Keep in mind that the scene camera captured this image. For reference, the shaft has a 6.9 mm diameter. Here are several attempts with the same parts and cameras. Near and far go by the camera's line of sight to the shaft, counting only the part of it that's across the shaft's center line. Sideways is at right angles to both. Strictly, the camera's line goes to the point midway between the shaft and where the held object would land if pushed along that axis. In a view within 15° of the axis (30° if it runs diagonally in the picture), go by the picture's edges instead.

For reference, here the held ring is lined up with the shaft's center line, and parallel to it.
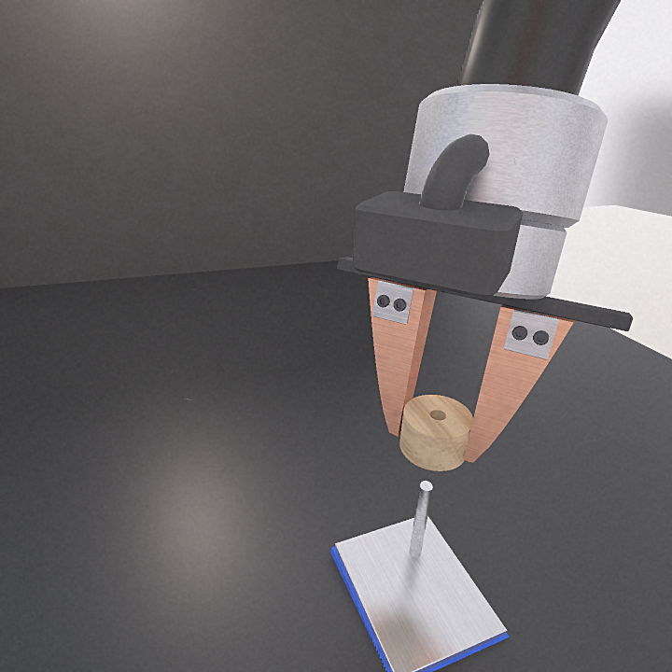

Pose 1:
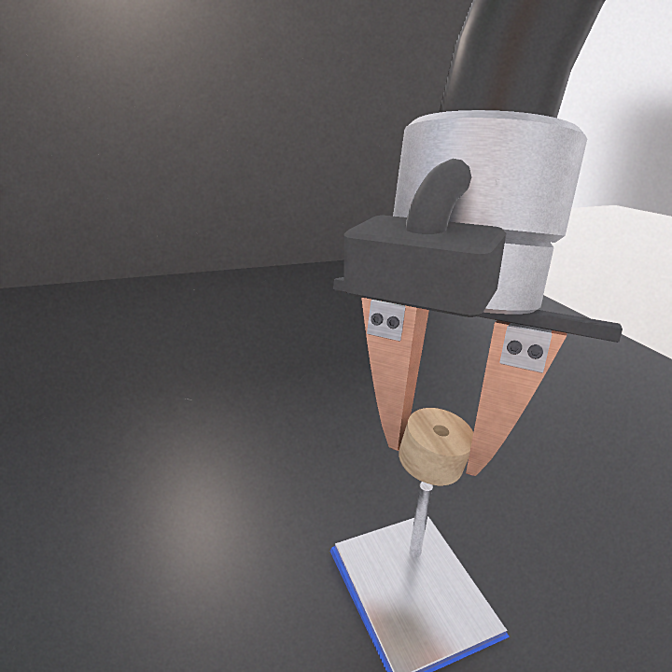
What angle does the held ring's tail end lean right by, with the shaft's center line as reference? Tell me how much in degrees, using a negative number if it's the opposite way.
8
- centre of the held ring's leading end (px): [430, 459]
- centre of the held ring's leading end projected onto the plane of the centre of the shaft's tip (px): [426, 485]

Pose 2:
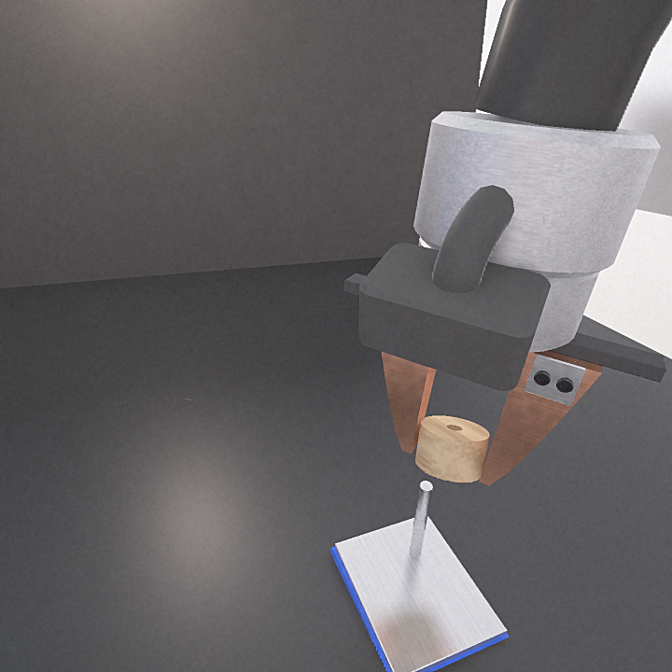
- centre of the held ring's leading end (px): [448, 466]
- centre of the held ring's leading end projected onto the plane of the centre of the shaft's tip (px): [443, 493]

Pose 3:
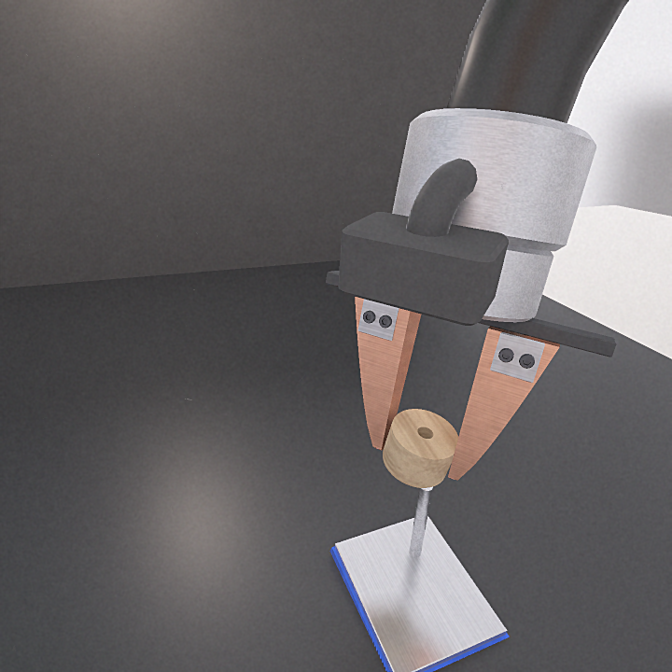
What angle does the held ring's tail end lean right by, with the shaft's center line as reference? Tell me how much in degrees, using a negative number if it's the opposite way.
9
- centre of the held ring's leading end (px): [414, 461]
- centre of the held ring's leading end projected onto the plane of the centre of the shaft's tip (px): [410, 488]

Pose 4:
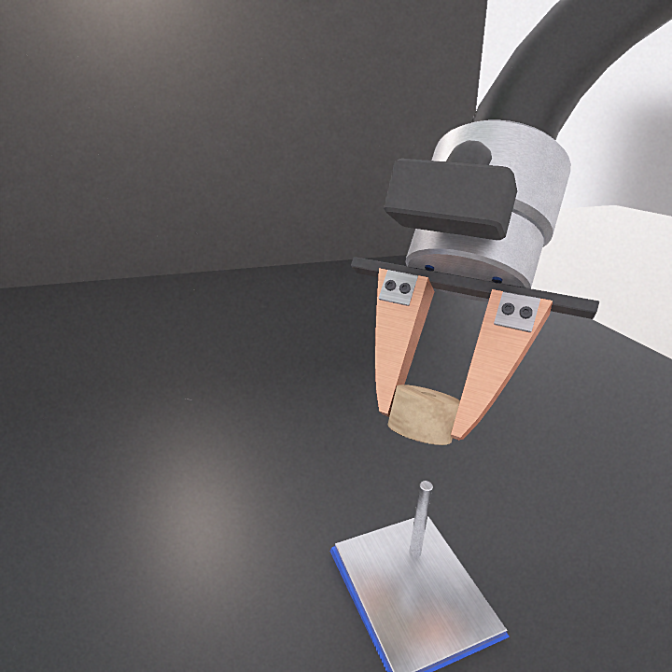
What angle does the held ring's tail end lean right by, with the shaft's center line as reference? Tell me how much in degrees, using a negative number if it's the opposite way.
5
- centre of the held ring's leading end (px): [419, 432]
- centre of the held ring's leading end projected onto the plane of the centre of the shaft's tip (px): [413, 474]

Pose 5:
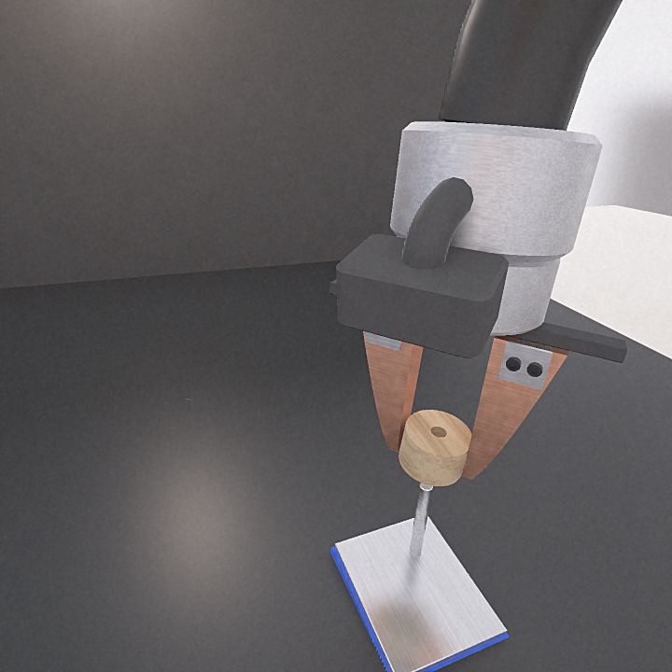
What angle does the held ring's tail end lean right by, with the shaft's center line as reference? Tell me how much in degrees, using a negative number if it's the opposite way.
5
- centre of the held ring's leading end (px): [430, 461]
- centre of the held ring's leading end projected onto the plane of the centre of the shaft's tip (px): [426, 483]

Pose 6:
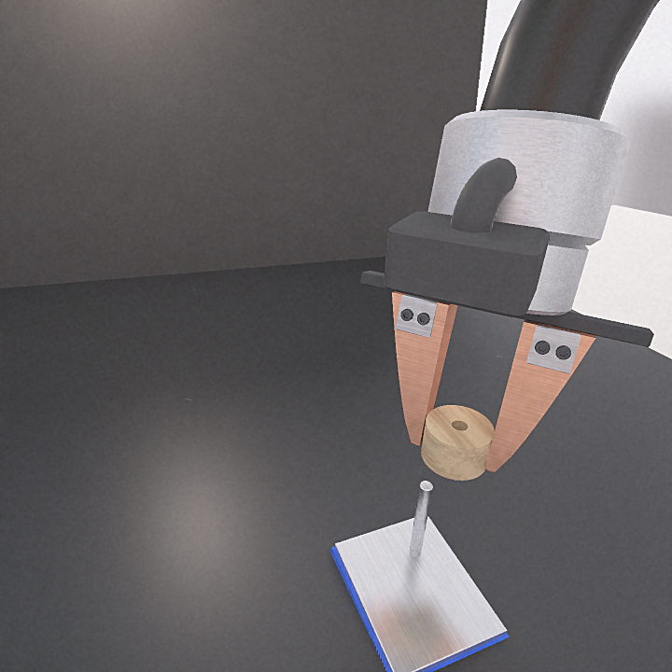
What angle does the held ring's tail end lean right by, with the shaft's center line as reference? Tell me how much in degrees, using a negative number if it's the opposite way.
0
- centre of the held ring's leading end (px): [453, 456]
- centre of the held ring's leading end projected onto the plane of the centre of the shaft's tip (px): [448, 482]

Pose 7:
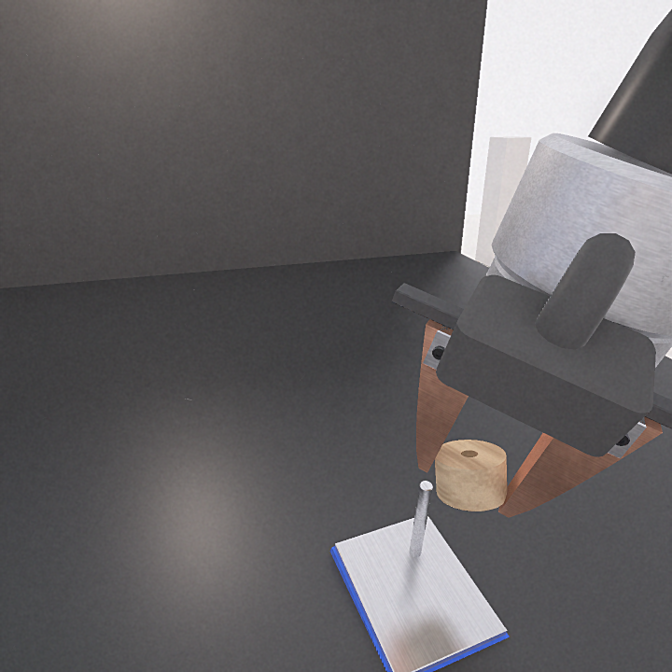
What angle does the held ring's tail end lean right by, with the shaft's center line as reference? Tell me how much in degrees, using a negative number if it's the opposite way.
-13
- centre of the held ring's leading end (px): [471, 493]
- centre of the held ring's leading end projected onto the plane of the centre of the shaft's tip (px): [467, 510]
